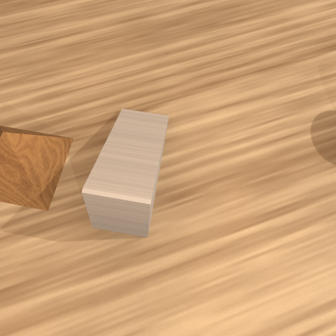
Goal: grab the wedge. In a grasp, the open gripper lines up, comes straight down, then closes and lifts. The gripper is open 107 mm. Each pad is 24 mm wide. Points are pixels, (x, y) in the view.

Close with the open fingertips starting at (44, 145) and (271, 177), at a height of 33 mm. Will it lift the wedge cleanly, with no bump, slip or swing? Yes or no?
Yes
